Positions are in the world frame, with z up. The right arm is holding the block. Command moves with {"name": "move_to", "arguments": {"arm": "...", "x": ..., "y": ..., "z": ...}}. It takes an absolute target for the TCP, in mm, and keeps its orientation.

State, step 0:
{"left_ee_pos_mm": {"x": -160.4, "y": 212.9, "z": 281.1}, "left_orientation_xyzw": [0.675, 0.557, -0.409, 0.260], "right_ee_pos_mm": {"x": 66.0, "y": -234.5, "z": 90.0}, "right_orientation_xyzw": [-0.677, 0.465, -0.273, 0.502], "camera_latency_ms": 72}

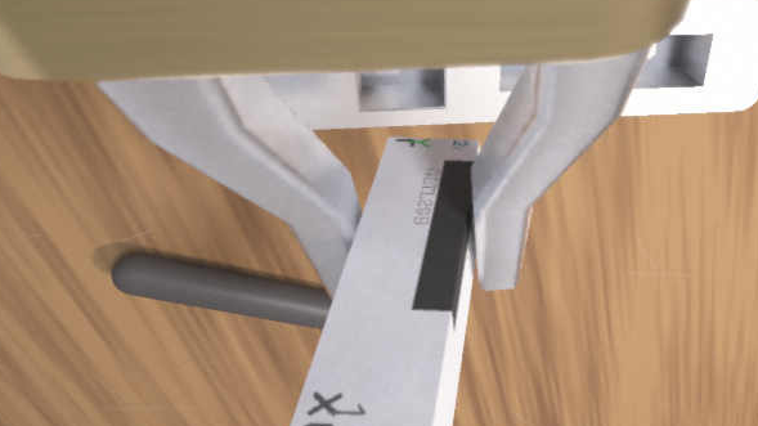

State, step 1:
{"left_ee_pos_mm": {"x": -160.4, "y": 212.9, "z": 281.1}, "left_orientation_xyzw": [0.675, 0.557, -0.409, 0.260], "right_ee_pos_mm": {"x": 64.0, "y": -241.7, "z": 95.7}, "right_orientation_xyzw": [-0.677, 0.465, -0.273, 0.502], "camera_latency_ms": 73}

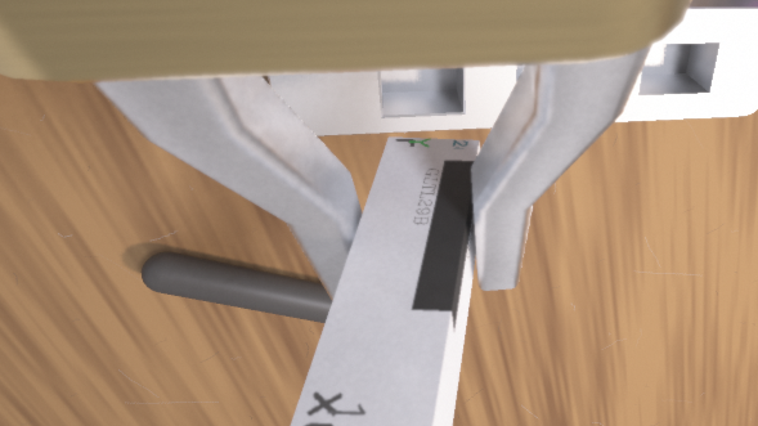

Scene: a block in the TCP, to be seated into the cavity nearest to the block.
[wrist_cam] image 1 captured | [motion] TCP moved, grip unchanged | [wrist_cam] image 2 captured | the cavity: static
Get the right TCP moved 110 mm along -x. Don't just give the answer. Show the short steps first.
Now at {"x": 64.0, "y": -241.7, "z": 95.7}
Move by {"x": -110.0, "y": 0.0, "z": 0.0}
x: 64.0 - 110.0 = -46.0
y: -241.7 + 0.0 = -241.7
z: 95.7 + 0.0 = 95.7
Answer: {"name": "move_to", "arguments": {"arm": "right", "x": -46.0, "y": -241.7, "z": 95.7}}
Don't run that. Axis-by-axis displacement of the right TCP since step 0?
{"x": -2.0, "y": -7.2, "z": 5.7}
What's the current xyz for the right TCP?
{"x": 64.0, "y": -241.7, "z": 95.7}
